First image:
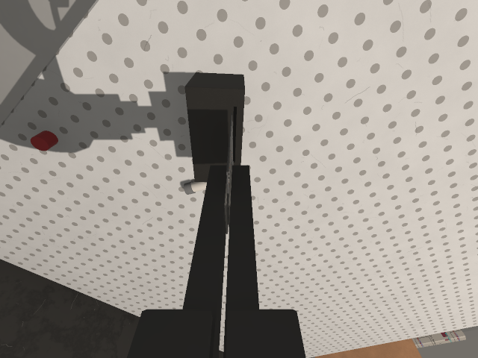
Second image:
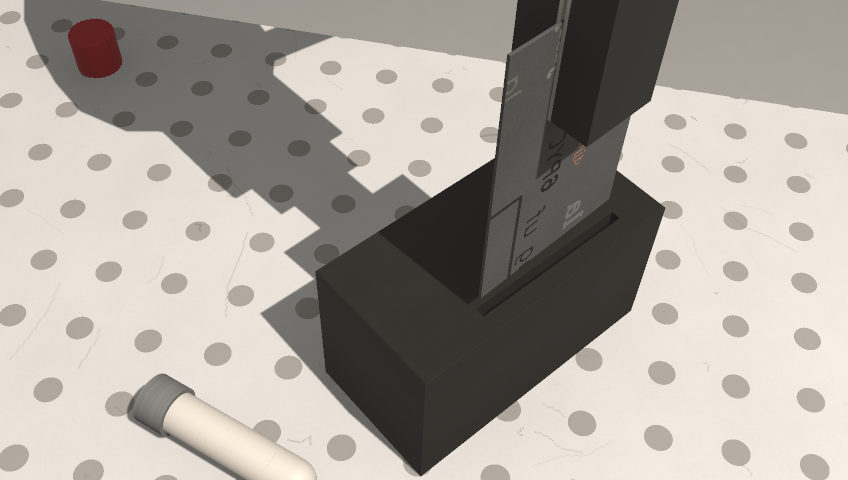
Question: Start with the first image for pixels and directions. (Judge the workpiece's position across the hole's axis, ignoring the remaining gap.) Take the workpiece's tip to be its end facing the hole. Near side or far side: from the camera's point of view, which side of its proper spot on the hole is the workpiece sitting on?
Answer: Far side

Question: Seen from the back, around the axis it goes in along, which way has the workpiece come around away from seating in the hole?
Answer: Counterclockwise

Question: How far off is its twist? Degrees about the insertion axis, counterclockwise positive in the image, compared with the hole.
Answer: +2

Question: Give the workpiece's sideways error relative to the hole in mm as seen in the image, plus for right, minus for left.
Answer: -1.5 mm
